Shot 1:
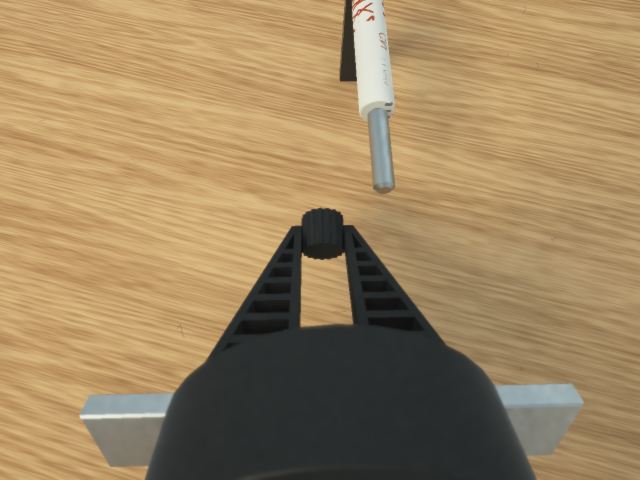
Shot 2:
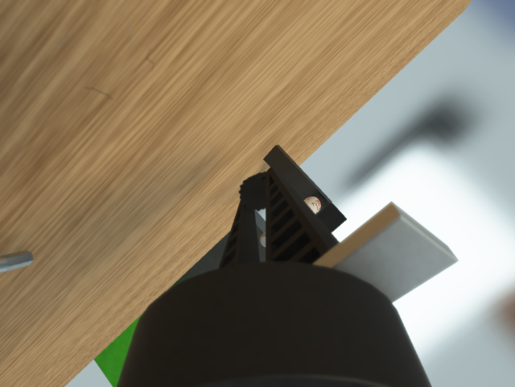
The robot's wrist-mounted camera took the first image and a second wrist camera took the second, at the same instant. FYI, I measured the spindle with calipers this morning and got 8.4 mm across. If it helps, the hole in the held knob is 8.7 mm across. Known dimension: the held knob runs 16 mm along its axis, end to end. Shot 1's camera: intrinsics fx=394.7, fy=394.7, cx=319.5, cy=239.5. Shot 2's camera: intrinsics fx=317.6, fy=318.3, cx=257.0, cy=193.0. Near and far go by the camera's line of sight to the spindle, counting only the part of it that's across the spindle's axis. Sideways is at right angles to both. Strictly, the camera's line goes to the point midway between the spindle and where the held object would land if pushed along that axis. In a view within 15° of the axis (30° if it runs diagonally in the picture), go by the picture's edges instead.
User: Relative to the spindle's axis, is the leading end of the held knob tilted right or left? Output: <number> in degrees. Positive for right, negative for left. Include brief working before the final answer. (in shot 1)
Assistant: Leading end at (322, 217)
10 mm back along its center line: (323, 239)
If it were straight, that would be at (323, 239)
The difference has a component of 0.1 px right
At about 2.39 px/mm, that's 0.1 / 2.39 = 0.0 mm
Its back end leans asin(0.0 / 10) = 0° that way
Final answer: 0
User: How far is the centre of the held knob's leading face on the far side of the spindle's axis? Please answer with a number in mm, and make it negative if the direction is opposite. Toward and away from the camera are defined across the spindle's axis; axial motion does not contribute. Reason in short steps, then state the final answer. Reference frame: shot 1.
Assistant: Shot 1: leading end at (322, 217), spindle at (384, 190)
Shot 2: leading end at (265, 187), spindle at (265, 241)
Let g be the gap along the axis, d the offset away from shot 1's camera, and s the offset to the right in shot 1
s ≈ -25.4 mm
In shot 1 it looks 8.7 mm out along the axis: 0.89 g + 0.46 d + 0.04 s = 8.7
In shot 2 it looks -22.7 mm across the axis (down is positive): -0.98 d + 0.19 s = -22.7
Solving: g = 1.5 mm, d = 18.2 mm
Final answer: +18.2
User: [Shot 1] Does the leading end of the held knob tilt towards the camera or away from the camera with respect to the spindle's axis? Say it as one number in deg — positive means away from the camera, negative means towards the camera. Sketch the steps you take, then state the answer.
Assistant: If it were straight, the held knob would be seen about 66° from end-on
It's seen about 62° from end-on
Its back end leans 66 - 62 = 4° towards the camera, so its leading end points away from the camera
Final answer: +4
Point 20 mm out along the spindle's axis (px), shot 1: (388, 239)
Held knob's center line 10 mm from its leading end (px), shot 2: (259, 191)
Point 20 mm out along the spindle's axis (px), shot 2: (249, 253)
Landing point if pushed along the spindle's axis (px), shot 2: (267, 187)
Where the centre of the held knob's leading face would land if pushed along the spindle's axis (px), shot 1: (322, 214)
